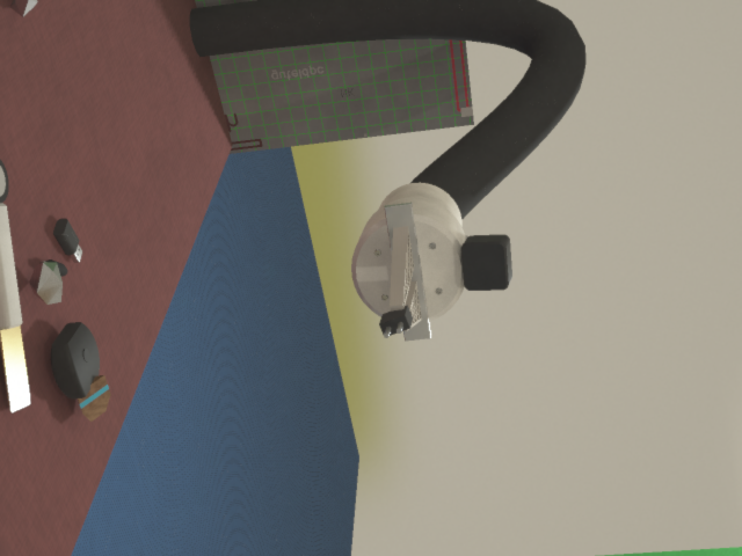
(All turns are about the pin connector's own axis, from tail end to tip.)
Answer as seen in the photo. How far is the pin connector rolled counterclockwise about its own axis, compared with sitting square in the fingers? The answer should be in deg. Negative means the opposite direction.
14
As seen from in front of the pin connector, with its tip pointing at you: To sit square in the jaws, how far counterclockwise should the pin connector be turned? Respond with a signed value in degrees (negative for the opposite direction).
-14
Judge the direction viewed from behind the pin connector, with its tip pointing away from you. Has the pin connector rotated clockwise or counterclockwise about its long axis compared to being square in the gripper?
Clockwise
